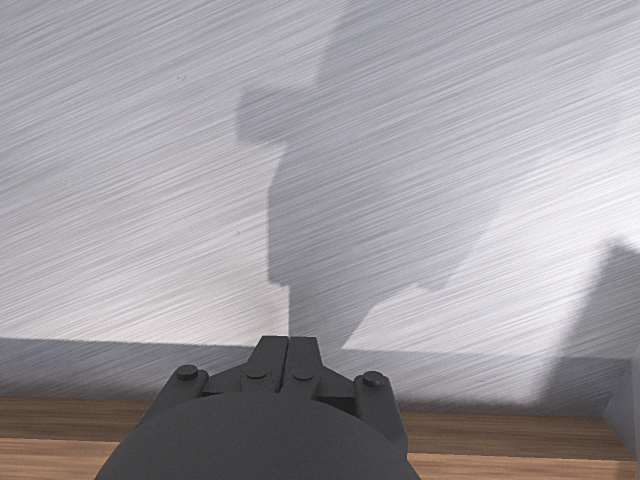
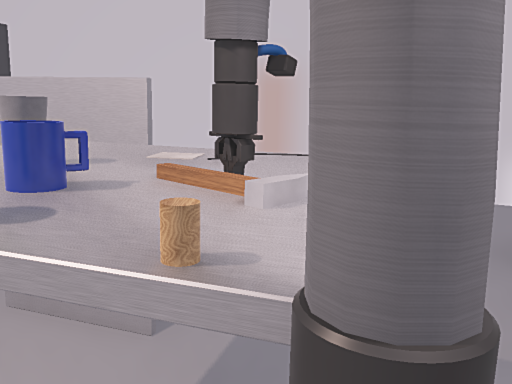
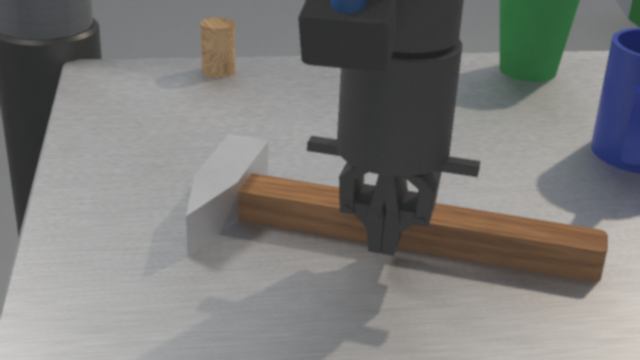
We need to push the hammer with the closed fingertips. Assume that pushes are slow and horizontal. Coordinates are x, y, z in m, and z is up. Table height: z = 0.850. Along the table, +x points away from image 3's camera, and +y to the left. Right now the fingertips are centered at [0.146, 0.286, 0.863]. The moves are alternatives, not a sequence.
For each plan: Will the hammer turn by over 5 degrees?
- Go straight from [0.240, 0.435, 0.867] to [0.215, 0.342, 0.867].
Yes
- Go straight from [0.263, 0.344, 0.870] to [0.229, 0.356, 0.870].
No
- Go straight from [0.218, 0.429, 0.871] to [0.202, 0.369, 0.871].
No
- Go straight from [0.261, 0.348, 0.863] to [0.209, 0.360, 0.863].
No
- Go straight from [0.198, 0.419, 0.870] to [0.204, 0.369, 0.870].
No
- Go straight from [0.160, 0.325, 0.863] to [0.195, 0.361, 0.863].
Yes
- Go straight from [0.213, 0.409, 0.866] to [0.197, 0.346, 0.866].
No
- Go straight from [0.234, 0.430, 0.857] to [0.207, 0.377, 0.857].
No
